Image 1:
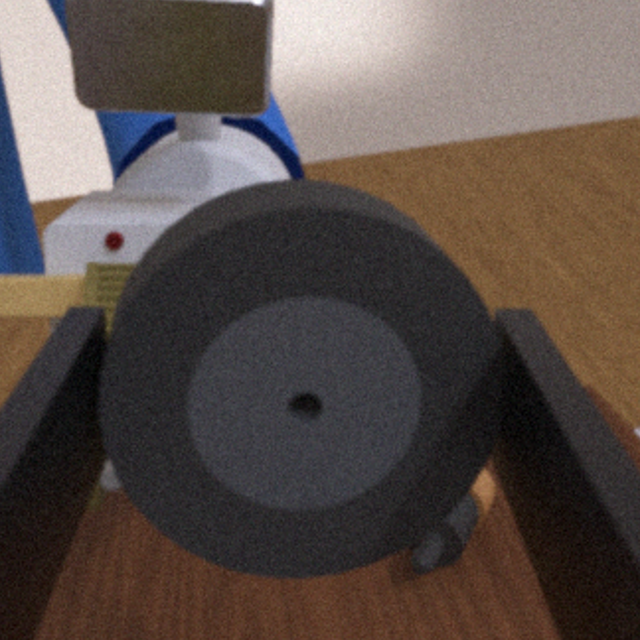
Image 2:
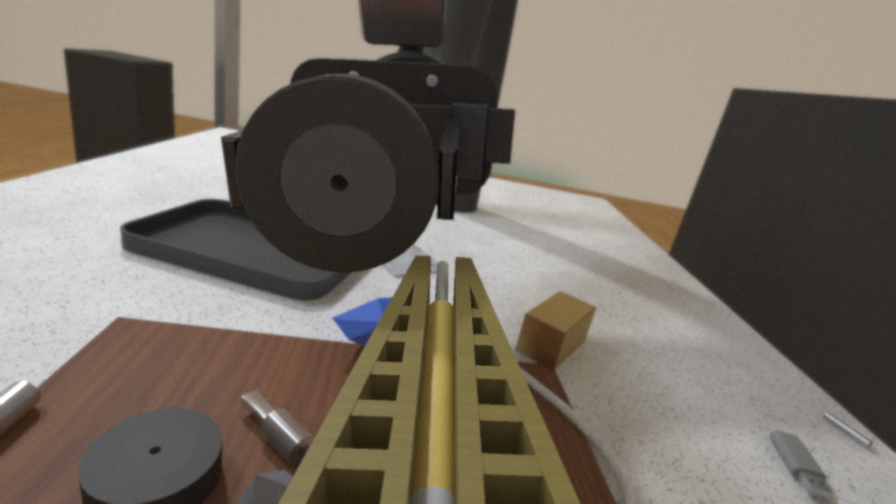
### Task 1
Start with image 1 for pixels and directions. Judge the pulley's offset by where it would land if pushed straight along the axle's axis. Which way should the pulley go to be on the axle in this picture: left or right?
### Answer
left
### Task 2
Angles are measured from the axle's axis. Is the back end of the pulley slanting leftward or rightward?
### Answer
It slants rightward.
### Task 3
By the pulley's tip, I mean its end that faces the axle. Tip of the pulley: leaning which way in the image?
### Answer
Left
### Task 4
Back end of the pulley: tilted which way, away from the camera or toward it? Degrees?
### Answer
Away from the camera, 3°
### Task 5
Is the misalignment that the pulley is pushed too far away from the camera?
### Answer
No
